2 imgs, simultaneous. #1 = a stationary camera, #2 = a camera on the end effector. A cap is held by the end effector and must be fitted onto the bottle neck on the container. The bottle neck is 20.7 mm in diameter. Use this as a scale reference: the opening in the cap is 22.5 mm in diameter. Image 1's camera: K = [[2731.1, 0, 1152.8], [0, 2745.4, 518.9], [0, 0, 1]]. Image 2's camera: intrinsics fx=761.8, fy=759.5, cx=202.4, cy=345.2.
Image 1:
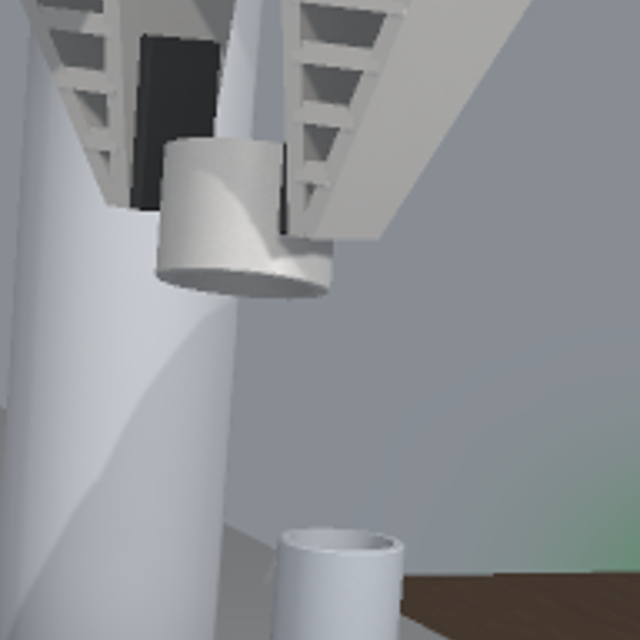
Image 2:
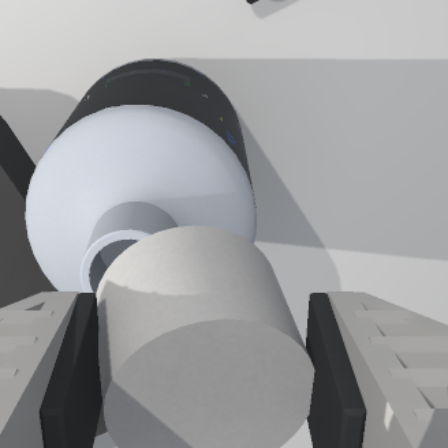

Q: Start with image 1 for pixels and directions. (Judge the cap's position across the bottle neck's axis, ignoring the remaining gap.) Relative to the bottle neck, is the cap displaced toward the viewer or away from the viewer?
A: Toward the viewer
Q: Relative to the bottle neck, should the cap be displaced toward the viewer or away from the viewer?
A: Away from the viewer
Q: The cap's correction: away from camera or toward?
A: Away from the camera.
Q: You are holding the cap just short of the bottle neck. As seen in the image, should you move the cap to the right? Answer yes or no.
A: Yes
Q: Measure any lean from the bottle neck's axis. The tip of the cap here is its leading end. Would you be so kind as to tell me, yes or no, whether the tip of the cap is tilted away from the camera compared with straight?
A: No
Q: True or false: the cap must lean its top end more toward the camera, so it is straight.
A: True
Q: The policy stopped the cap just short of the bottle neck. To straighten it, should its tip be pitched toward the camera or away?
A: Its tip should be pitched away from the camera.
